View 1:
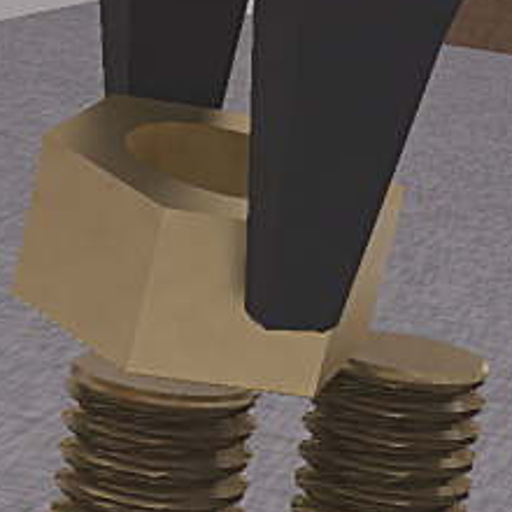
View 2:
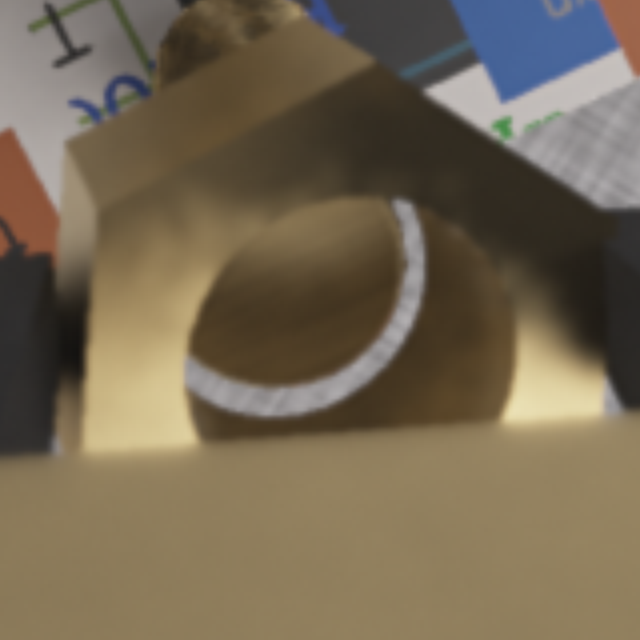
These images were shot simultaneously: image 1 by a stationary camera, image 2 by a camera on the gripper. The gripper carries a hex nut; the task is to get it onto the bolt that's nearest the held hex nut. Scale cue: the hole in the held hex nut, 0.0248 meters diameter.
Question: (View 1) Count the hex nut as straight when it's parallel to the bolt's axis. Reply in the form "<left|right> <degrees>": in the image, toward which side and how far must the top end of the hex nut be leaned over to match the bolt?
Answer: left 6
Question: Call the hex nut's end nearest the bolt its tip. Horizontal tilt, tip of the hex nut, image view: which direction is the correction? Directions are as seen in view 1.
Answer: Right
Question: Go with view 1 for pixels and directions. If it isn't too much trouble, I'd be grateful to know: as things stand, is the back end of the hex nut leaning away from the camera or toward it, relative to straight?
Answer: Toward
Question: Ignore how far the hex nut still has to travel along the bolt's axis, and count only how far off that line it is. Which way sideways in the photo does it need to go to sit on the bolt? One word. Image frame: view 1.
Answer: left
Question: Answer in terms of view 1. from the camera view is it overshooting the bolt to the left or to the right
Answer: to the right
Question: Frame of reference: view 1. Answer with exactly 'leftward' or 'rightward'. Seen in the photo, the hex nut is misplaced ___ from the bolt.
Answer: rightward
